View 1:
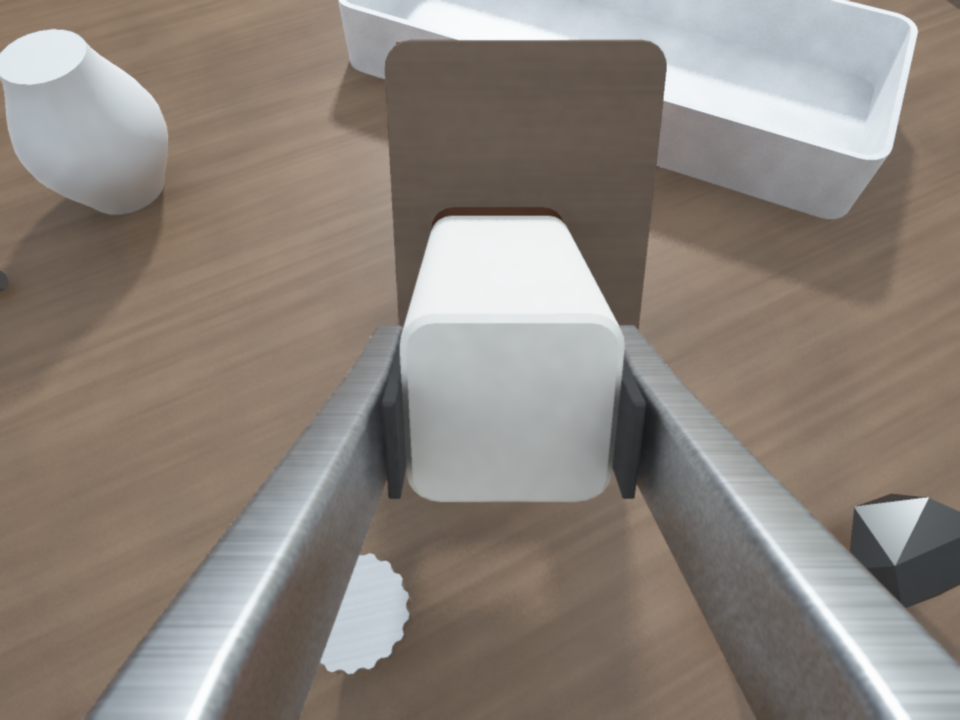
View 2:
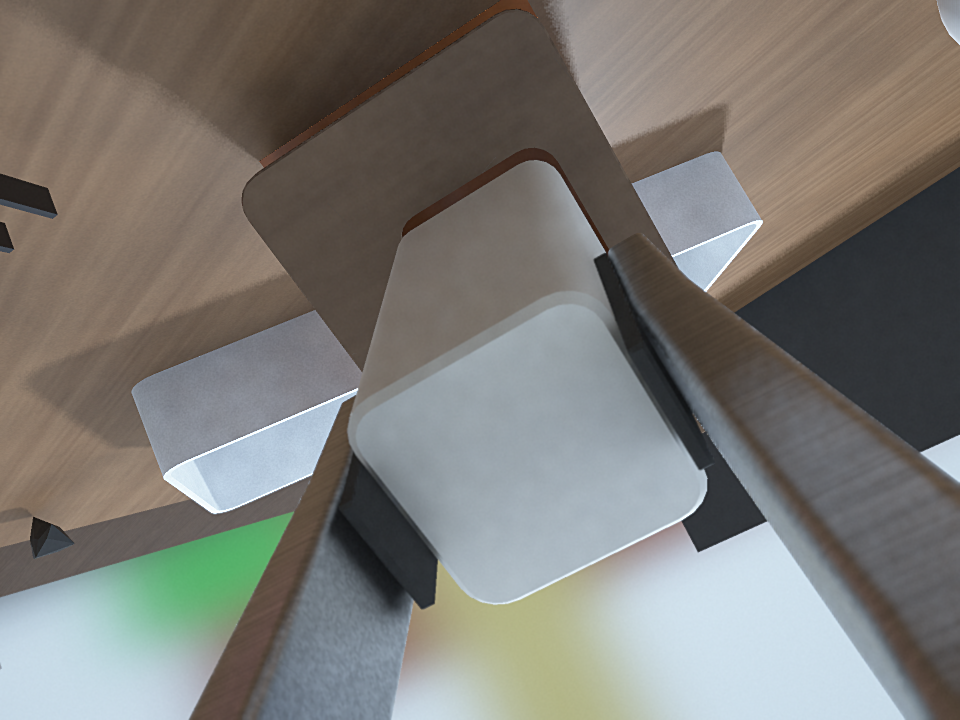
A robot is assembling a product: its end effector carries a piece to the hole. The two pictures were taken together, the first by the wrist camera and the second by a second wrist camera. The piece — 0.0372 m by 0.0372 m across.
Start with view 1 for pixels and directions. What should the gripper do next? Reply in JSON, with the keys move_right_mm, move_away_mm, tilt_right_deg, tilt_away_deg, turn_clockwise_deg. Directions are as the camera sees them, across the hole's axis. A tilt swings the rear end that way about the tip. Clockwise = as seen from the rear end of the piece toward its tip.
{"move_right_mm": -0.2, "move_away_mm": 0.0, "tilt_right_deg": 0, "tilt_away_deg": 0, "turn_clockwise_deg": 0}

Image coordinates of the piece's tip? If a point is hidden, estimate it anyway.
x=499, y=282

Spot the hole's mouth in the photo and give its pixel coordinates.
x=497, y=272

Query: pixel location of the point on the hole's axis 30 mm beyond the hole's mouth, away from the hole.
x=500, y=308

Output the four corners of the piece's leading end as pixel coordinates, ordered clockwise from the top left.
x=434, y=219, x=565, y=219, x=558, y=339, x=438, y=339

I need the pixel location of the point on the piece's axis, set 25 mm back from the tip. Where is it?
x=501, y=313

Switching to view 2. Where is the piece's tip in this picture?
x=511, y=272

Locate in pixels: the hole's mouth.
x=511, y=258

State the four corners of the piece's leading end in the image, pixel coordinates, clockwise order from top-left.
x=394, y=246, x=542, y=155, x=626, y=298, x=484, y=377

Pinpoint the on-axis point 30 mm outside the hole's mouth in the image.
x=516, y=309

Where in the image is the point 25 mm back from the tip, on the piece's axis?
x=516, y=317

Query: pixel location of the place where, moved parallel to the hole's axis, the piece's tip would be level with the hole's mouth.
x=510, y=258

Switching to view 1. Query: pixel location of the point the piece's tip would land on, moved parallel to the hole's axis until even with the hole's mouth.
x=498, y=272

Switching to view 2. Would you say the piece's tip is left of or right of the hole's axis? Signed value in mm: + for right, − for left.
0
